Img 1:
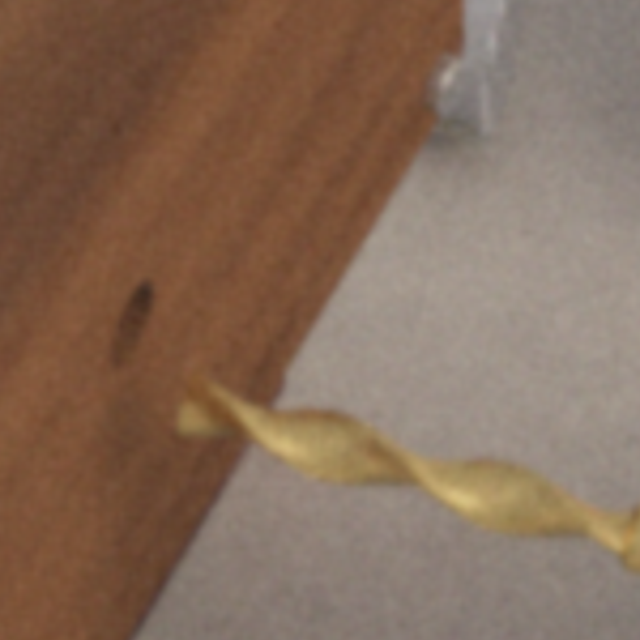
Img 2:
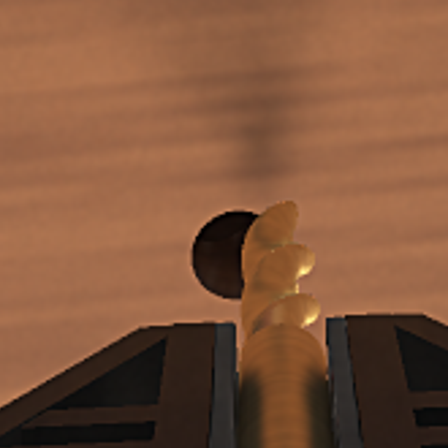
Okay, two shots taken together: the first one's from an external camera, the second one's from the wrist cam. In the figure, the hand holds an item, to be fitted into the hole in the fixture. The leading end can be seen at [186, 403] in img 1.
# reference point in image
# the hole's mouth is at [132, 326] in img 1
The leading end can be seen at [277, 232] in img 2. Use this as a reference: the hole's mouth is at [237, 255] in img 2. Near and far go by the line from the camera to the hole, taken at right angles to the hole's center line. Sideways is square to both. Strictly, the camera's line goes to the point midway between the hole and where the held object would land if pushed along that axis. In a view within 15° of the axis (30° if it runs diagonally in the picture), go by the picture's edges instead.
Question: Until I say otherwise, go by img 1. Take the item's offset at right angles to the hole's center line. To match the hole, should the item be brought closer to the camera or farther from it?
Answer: Closer

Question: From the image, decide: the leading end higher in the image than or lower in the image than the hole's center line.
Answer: Lower

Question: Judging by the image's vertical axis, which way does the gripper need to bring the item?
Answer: Up

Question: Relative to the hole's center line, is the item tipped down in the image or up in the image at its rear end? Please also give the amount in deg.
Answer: Up, 4°

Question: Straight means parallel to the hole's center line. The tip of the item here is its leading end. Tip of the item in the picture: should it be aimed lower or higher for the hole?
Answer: higher

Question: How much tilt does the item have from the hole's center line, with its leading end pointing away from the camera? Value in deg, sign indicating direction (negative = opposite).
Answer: -8

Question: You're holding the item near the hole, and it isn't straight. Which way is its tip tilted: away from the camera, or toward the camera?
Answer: toward
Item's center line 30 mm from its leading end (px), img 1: [600, 526]
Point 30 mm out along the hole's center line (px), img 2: [304, 402]
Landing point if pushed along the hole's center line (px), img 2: [266, 211]
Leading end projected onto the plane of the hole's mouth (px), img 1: [118, 377]

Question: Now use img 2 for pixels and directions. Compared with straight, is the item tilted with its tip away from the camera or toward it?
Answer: It's tilted with its tip away from the camera.

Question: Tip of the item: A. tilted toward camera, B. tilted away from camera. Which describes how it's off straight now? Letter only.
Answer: B
